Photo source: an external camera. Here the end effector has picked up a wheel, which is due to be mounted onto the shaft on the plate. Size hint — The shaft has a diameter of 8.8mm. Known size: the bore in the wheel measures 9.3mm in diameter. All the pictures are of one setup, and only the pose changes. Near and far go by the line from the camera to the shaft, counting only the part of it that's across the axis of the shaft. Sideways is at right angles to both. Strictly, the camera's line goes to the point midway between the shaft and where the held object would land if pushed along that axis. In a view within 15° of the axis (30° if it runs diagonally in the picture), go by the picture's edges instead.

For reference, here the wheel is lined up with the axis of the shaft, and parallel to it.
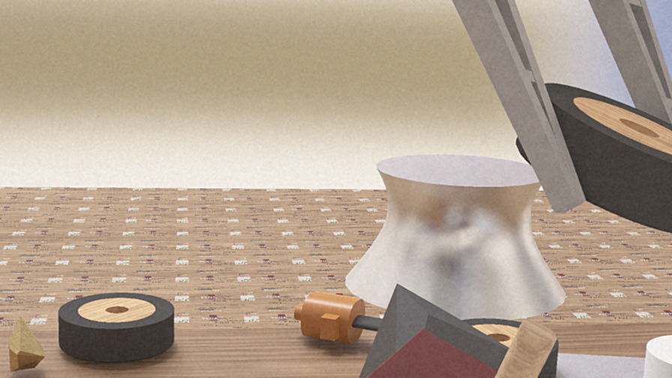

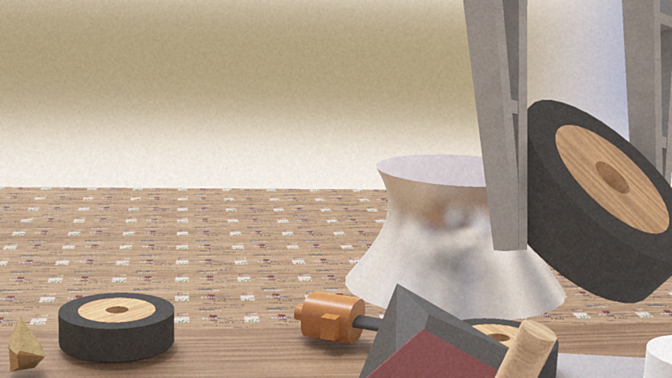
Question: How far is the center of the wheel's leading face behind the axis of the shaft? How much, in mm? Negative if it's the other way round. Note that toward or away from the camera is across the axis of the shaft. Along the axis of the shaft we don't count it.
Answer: -7.5
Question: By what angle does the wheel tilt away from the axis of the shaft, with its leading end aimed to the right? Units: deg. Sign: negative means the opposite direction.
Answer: -18
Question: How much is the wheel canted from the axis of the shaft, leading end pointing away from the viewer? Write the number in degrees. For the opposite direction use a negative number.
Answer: 10
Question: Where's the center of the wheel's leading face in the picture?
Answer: (569, 220)
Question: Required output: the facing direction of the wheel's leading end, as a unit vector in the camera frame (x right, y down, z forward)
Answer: [-0.54, 0.66, 0.53]

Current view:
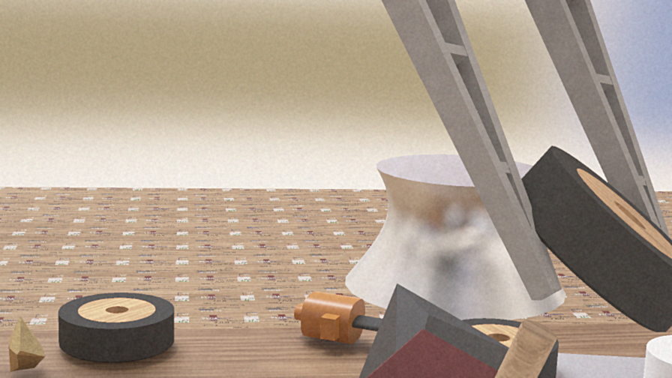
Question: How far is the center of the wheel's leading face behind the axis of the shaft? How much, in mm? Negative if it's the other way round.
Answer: -0.6
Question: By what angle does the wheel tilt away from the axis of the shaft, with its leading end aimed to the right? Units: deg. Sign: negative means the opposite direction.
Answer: -17
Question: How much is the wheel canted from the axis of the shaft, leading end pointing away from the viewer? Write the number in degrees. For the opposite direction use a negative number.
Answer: -7
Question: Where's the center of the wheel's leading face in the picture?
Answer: (586, 260)
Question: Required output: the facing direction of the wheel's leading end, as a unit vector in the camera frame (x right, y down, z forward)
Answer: [-0.62, 0.73, 0.27]
